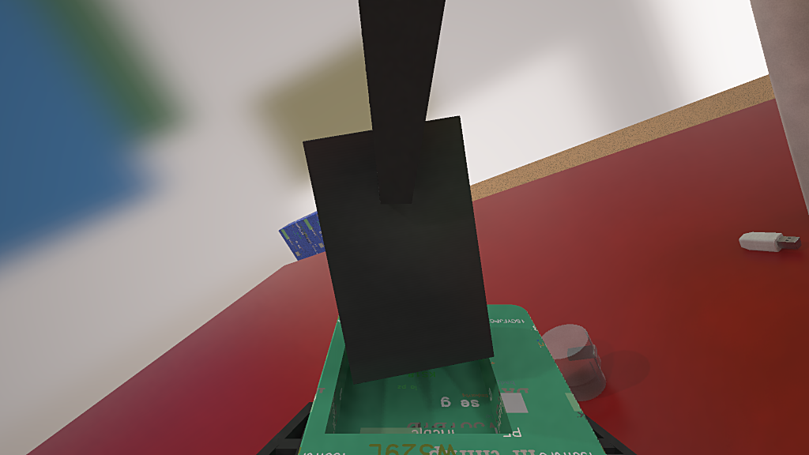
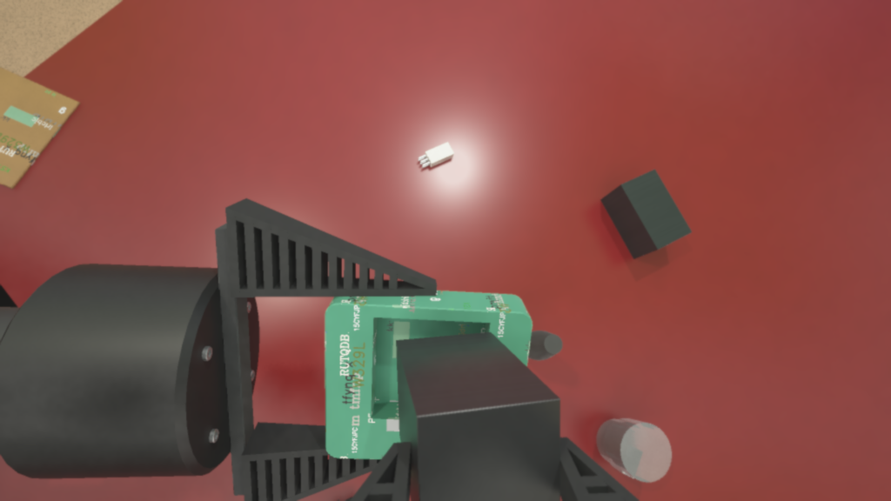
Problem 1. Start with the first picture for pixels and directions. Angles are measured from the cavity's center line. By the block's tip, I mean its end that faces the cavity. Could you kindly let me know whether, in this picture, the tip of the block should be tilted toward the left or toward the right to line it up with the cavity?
The tip should be tilted toward the left.

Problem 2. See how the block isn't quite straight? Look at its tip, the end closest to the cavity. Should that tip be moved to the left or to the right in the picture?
Left

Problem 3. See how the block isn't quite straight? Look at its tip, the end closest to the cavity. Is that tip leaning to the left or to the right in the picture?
Right

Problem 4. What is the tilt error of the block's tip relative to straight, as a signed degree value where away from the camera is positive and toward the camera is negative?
-9°

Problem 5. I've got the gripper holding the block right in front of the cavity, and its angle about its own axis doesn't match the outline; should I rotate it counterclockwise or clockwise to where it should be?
Rotate it 4° clockwise.

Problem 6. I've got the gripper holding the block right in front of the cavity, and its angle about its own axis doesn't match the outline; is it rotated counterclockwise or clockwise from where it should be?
It's rotated 4° counterclockwise from where it should be.

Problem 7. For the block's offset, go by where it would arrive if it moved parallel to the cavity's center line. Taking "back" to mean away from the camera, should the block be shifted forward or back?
forward

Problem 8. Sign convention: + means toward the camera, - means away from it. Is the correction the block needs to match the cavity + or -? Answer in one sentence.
The correction is +.

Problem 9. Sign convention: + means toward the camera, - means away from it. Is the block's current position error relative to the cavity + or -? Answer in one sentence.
The error is -.
